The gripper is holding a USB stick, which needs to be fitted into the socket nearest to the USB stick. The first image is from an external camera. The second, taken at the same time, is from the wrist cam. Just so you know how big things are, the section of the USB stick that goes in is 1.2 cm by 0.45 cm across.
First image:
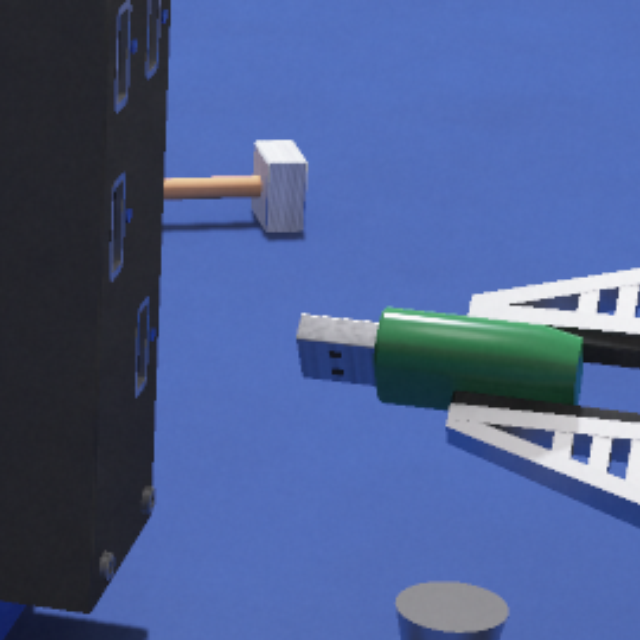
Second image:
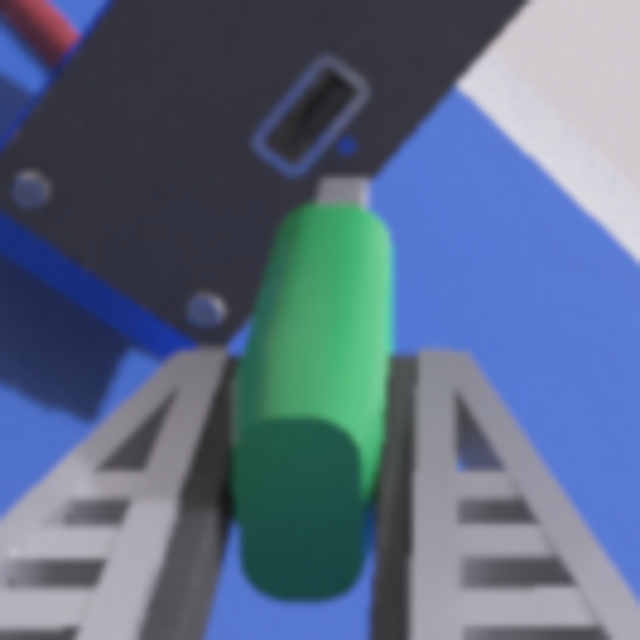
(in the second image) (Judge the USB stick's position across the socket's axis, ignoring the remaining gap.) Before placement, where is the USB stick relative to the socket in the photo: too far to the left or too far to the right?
It's too far to the right.
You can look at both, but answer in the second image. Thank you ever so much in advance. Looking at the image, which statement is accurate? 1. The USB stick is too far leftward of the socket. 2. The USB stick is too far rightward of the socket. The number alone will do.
2
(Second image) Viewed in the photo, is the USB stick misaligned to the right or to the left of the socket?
Right
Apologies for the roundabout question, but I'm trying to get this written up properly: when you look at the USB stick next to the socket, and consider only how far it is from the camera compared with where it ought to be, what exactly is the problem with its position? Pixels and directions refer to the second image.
It's too far from the camera
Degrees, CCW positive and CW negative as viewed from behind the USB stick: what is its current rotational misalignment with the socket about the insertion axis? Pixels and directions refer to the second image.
39.5°
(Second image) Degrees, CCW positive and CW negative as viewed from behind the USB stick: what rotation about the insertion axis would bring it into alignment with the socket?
-39.5°
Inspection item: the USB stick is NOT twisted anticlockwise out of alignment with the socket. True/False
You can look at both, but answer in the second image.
False
